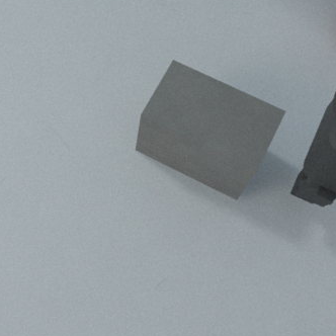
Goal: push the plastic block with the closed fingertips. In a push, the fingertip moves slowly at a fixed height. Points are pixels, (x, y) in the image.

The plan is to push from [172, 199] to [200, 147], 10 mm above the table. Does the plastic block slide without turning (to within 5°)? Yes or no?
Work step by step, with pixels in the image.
In the image, it goes mostly up.
The center of mass is at [205, 131]. Projected to the push's height, it's at [201, 143].
The push's line passes through the center of mass.
Pushing up, through the center of mass, slides it with almost no turn.
Answer: Yes
